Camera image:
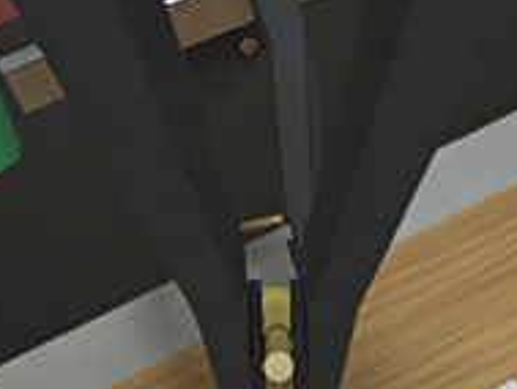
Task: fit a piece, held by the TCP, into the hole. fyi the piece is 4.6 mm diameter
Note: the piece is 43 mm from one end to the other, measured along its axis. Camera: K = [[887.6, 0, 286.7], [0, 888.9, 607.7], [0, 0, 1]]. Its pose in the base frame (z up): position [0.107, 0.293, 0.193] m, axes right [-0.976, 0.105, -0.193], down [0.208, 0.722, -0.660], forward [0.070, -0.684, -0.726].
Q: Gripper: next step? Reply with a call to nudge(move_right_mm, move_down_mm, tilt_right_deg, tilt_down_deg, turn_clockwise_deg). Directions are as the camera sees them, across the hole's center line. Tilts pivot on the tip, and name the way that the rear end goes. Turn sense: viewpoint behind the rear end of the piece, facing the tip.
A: nudge(0.0, -0.3, 0, 0, 0)
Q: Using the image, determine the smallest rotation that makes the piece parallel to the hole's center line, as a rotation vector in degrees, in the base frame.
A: [0, 0, 0]
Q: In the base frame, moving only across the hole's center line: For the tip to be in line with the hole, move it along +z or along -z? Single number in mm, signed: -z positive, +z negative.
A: -0.3
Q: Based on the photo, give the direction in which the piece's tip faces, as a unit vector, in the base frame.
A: [0.00, -0.91, -0.42]
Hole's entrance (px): (277, 337)
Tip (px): (277, 340)
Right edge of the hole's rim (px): (290, 337)
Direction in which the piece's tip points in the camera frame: [-0.01, -0.38, 0.93]
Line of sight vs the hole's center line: 5.2°
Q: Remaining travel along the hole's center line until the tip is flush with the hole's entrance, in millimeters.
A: Can't tell exactly when looking along the axis: roughly 0 to 14 mm. A look from the side would settle it.
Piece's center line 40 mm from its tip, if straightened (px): (278, 364)
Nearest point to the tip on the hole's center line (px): (277, 338)
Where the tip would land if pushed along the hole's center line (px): (277, 339)
